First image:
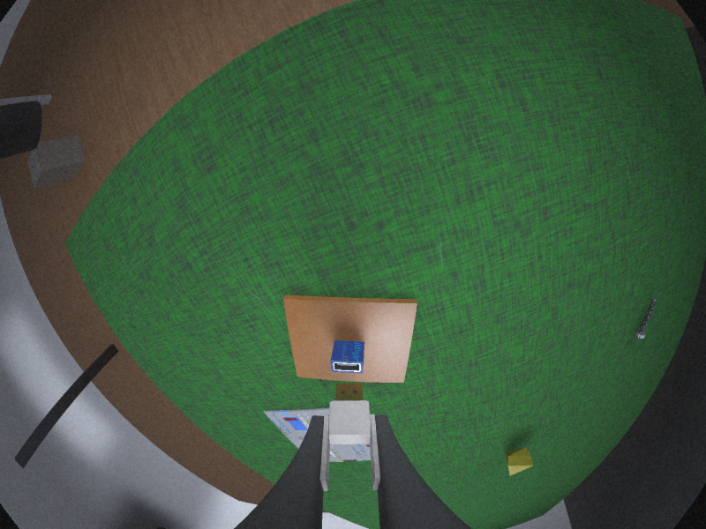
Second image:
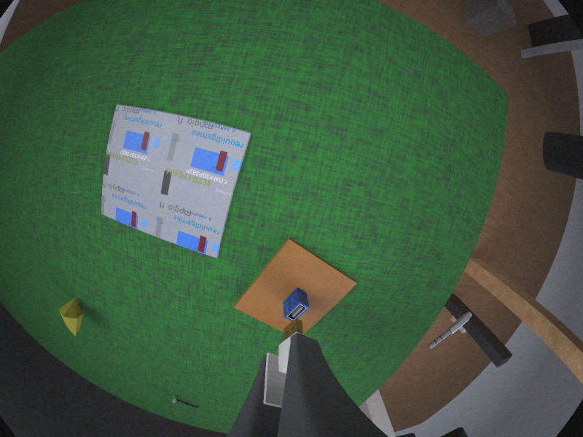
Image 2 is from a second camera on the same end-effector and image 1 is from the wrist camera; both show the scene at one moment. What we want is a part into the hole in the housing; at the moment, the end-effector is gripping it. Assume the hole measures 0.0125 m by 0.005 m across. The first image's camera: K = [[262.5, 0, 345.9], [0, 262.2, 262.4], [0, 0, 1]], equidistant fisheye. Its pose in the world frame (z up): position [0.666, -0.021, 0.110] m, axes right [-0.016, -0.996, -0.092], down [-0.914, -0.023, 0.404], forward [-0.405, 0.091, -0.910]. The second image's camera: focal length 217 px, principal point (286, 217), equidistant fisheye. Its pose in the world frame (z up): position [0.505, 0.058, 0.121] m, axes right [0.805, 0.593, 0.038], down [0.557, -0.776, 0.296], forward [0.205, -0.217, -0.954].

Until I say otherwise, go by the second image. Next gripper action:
Swing the part's rear end 3° right and 5° closer to the camera, pivoting on its tip. Move the part 3.0 mm right. Then slide it straight in.
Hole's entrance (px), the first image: (346, 367)
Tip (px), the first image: (349, 386)
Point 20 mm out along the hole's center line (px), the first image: (342, 398)
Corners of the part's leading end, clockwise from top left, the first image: (336, 383), (362, 382), (361, 388), (336, 389)
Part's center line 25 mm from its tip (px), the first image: (349, 430)
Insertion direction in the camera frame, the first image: [0.09, -0.40, 0.91]
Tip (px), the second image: (292, 324)
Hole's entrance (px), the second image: (296, 312)
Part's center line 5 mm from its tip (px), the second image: (293, 331)
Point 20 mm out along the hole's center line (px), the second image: (299, 335)
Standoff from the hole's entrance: 10.5 mm
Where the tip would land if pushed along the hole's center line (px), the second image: (291, 312)
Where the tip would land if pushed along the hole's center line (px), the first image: (350, 370)
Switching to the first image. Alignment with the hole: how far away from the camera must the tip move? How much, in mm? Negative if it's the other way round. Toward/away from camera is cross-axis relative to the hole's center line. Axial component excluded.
-2.1
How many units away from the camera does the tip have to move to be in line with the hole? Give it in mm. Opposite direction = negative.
-2.1
